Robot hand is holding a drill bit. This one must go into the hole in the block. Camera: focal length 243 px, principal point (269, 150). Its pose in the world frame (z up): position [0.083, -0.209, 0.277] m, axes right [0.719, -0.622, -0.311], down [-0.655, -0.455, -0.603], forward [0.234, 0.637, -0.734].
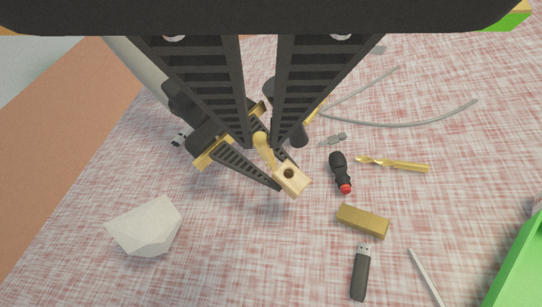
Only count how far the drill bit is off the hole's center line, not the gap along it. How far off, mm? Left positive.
17.1 mm
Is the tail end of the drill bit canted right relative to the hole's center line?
No
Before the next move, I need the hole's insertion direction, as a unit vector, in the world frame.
[0.00, 0.48, -0.88]
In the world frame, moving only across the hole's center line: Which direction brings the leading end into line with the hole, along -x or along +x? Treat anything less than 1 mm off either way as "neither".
+x
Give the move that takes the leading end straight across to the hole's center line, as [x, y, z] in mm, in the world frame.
[12.4, -10.3, -5.6]
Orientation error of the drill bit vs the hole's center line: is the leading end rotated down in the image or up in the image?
Up
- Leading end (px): (272, 166)
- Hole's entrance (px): (288, 173)
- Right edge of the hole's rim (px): (293, 173)
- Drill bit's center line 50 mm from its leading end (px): (265, 152)
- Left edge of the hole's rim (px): (283, 173)
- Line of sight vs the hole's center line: 14 deg
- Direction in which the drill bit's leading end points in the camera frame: [0.10, 0.27, 0.96]
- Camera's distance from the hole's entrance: 24.3 cm
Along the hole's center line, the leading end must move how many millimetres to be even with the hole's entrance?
Can't tell exactly from nearly end-on: roughly 7 to 32 mm. A side view would help.
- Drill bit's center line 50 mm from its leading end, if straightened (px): (275, 149)
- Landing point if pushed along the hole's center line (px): (271, 173)
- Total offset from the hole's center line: 17.1 mm
